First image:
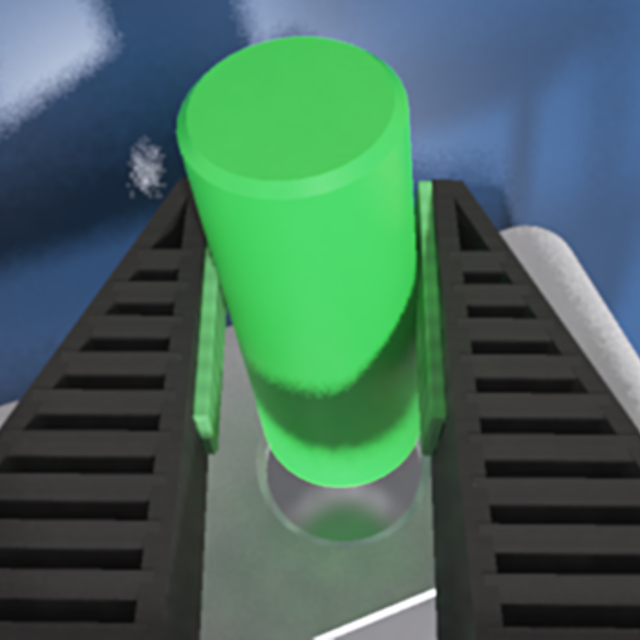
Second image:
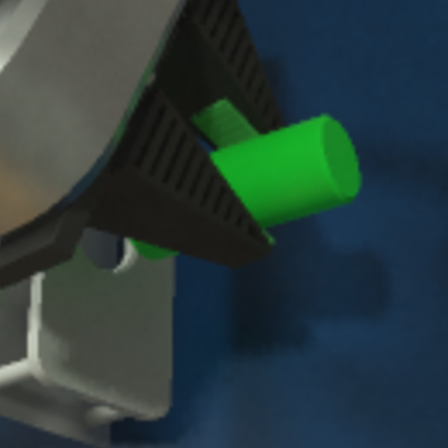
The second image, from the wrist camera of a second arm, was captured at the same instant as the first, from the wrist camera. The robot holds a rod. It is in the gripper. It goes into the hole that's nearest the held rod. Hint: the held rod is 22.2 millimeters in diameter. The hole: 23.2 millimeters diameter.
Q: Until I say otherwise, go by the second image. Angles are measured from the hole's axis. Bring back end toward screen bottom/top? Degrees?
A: Toward screen top, 3°

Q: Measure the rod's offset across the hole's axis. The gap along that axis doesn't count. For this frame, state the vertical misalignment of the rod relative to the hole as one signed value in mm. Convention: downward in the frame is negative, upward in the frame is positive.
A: -2 mm

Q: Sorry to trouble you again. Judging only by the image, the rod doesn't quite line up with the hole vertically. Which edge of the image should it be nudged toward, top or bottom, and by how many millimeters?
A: Top, 2 mm

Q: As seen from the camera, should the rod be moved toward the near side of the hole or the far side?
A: near

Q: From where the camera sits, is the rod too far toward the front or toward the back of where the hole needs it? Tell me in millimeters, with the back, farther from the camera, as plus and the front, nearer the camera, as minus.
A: +1 mm

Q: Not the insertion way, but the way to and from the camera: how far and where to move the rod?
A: 1 mm closer to the camera

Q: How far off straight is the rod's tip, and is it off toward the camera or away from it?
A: 7°, toward the camera
